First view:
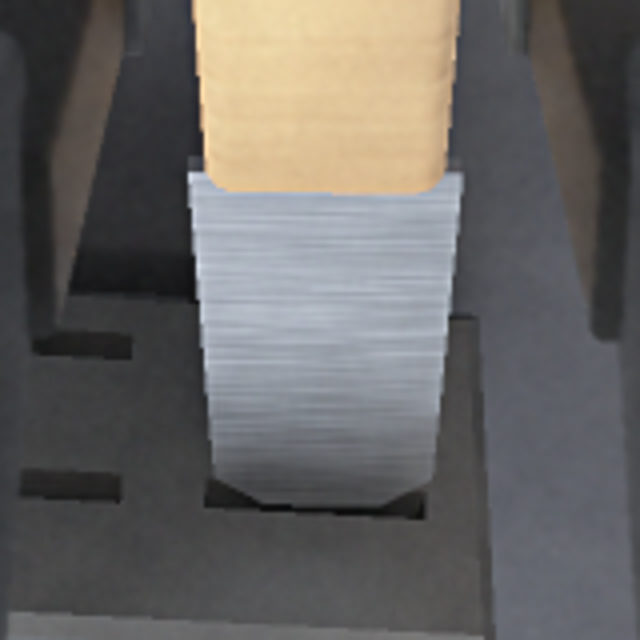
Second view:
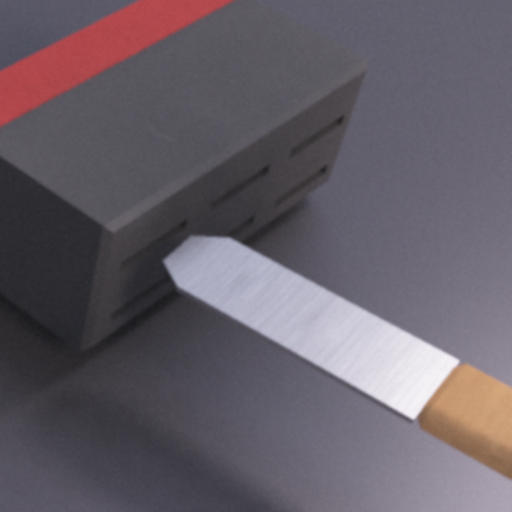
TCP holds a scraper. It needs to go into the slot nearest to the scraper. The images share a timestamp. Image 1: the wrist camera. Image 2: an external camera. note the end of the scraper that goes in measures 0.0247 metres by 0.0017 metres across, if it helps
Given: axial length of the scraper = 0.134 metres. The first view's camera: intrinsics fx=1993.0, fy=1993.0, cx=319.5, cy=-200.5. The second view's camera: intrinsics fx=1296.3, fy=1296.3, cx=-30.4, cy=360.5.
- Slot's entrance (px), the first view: [315, 499]
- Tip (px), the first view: [323, 501]
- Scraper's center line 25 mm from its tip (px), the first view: [323, 403]
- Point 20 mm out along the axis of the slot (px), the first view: [335, 423]
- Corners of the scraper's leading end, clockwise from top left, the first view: [266, 497], [379, 498], [379, 505], [266, 504]
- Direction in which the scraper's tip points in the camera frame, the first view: [0.00, 0.68, 0.73]
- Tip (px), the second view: [177, 249]
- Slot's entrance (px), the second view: [154, 245]
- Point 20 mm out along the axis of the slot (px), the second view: [214, 285]
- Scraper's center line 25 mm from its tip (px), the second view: [261, 296]
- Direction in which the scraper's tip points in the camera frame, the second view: [-0.77, -0.49, 0.40]
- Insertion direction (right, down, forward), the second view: [-0.70, -0.55, 0.46]
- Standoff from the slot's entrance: 7 mm
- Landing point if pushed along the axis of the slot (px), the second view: [156, 235]
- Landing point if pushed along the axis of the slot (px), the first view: [316, 526]

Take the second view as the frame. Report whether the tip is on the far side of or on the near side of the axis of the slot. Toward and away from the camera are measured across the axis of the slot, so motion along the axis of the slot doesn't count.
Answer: Near side

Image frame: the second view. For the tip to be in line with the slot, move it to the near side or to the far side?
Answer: Far side

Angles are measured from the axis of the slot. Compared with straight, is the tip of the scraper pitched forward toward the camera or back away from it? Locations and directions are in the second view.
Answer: The tip is pitched forward toward the camera.

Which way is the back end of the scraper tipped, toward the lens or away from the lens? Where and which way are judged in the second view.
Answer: Away from the lens

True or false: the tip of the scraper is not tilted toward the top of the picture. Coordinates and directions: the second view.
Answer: True

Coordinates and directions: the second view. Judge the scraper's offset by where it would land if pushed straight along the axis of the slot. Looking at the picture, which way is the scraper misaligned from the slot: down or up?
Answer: Up

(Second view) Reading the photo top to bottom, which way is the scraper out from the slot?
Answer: Toward the top
